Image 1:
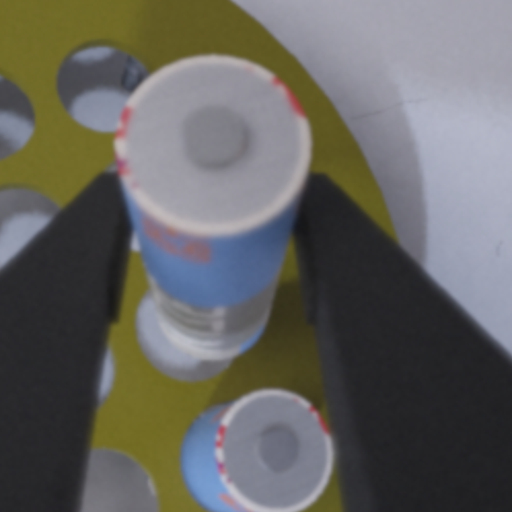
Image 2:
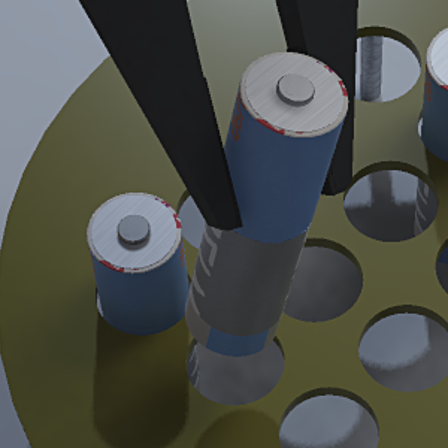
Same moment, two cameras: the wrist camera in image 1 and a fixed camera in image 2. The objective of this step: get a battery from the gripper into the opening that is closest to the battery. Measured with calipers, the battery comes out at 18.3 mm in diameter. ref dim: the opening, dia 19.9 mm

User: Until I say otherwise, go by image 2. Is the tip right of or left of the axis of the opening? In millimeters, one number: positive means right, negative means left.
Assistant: 0.0

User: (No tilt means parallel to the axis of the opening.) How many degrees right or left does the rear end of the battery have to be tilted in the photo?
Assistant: 12° left.

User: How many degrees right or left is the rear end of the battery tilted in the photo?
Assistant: 12° right.

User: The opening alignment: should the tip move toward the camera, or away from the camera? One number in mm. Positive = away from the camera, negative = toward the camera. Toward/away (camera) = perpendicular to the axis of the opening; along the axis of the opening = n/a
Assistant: 0.0

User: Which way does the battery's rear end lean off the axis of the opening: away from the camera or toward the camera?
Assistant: away

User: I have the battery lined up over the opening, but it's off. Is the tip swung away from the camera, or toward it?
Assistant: Toward the camera.
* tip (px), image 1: (212, 304)
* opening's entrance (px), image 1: (190, 325)
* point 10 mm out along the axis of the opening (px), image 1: (202, 313)
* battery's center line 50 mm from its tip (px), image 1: (213, 196)
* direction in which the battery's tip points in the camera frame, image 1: [0.00, 0.34, 0.94]
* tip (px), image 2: (231, 318)
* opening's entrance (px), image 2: (235, 361)
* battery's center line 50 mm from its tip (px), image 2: (278, 151)
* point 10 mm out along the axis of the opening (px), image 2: (232, 336)
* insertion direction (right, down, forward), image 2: [0.01, 0.41, 0.91]
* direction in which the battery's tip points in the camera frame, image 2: [-0.20, 0.49, 0.85]
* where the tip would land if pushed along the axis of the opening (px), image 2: (235, 361)
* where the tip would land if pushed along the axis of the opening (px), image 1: (190, 325)

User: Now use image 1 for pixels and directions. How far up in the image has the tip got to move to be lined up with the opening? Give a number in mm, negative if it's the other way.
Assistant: 0.0
